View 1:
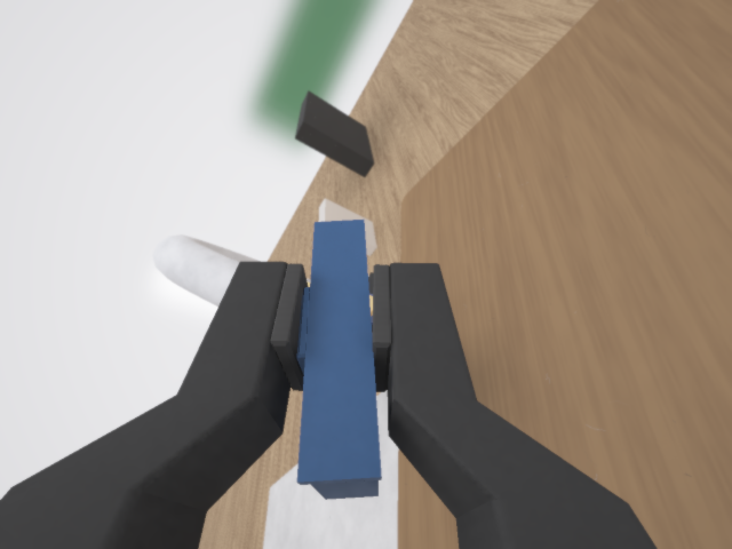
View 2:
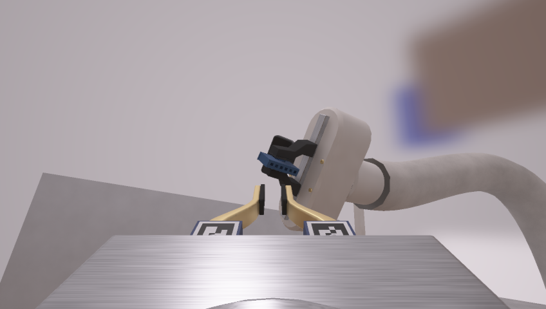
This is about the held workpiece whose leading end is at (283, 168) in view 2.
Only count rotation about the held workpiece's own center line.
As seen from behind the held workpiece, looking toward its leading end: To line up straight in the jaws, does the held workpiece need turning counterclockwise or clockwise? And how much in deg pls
clockwise, 4.1°
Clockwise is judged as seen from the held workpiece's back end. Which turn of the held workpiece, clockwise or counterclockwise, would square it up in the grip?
clockwise
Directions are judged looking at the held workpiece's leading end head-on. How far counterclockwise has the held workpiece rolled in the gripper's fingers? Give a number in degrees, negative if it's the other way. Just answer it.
-4.1
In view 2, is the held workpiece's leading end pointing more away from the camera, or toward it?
toward
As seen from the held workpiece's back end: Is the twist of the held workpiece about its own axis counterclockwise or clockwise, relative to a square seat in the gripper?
counterclockwise
